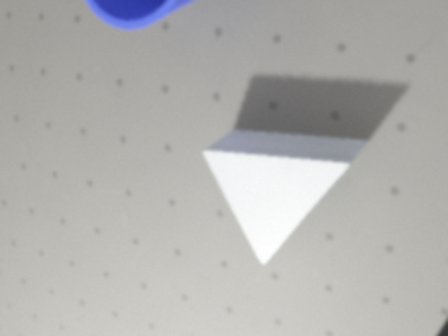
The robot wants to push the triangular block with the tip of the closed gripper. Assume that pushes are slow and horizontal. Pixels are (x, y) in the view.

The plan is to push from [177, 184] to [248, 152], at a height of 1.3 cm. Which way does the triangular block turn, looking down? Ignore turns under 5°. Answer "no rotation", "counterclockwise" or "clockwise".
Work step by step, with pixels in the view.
In the view, it goes mostly right.
The center of mass is at [281, 181]. Projected to the push's height, it's at [284, 178].
The push's line passes above the center of mass.
Pushing right, above the center of mass, turns it clockwise.
Answer: clockwise
